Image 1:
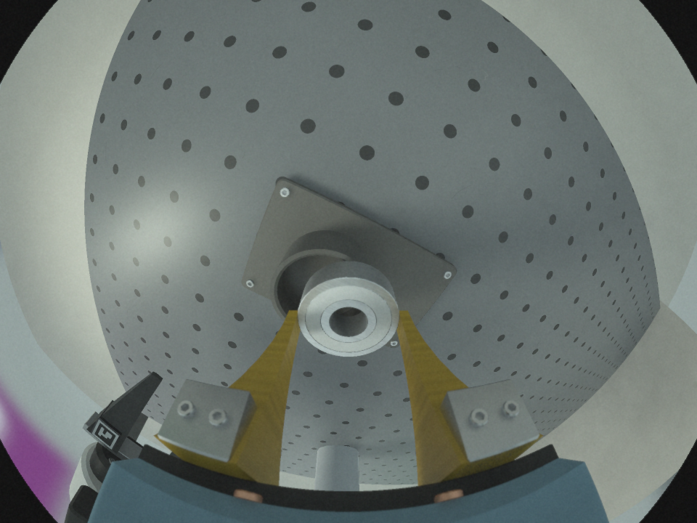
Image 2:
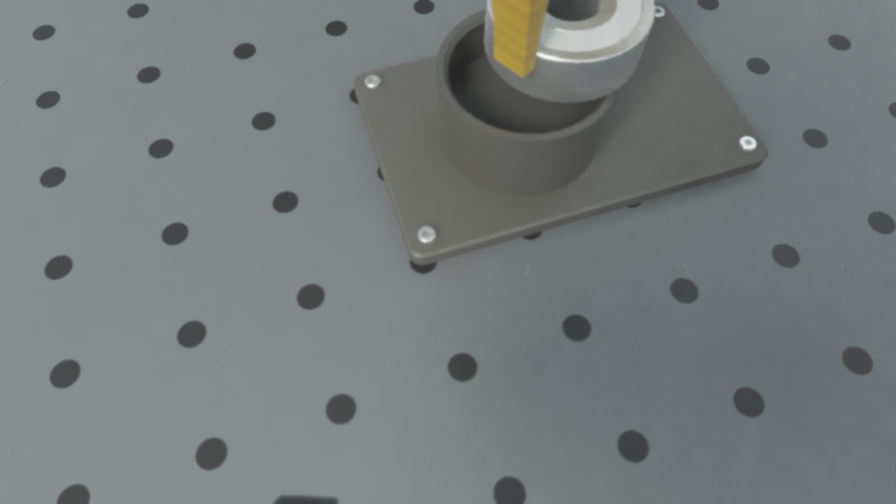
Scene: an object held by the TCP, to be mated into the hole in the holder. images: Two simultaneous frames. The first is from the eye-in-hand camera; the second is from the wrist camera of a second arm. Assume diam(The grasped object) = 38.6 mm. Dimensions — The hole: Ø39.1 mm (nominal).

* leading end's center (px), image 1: [348, 302]
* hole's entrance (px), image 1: [321, 298]
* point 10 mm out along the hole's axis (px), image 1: [319, 313]
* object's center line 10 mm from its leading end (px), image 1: [348, 317]
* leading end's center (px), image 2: [561, 42]
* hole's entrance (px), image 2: [527, 67]
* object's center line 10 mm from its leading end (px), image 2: [568, 10]
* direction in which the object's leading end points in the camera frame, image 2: [0.00, 0.46, 0.89]
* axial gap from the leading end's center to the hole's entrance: 1.0 mm
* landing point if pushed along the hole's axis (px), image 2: [561, 45]
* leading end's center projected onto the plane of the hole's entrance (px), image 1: [348, 301]

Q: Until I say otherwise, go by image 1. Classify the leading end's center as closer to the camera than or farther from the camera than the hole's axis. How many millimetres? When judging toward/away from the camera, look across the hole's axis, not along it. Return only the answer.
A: farther, 0.2 mm
